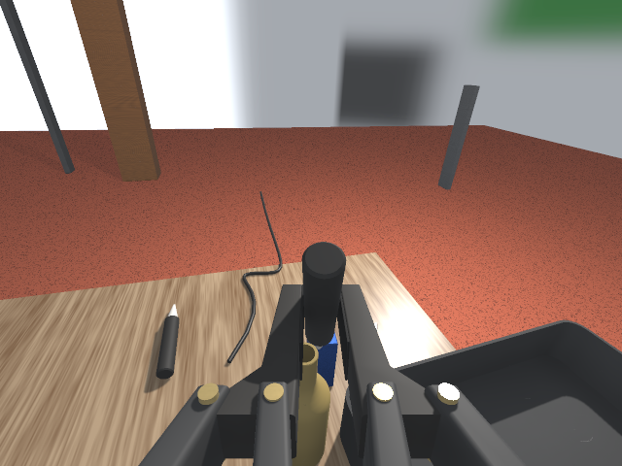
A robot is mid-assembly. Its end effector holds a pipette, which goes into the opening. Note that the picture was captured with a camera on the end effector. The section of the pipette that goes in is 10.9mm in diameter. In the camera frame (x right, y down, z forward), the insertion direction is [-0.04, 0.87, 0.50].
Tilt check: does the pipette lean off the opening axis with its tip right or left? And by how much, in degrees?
1° right
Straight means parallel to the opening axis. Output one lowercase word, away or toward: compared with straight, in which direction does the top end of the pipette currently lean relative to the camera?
toward
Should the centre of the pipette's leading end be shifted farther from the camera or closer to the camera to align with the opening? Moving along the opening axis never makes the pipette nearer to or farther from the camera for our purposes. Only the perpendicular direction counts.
Farther
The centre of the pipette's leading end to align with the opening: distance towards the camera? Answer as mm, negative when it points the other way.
-3.7
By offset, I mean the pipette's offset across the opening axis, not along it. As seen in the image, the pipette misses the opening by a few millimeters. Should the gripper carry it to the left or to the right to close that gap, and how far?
To the left, 7.5 mm
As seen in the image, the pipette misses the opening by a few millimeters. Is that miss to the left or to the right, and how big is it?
To the right, 7.5 mm
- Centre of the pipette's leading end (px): [318, 347]
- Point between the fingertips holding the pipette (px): [320, 300]
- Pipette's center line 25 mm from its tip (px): [319, 329]
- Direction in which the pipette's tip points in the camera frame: [0.00, 0.62, 0.78]
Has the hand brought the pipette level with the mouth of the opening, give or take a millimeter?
No
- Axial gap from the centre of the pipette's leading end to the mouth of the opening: 10.1 mm
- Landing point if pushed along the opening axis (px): [317, 359]
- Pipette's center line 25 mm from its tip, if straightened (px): [321, 312]
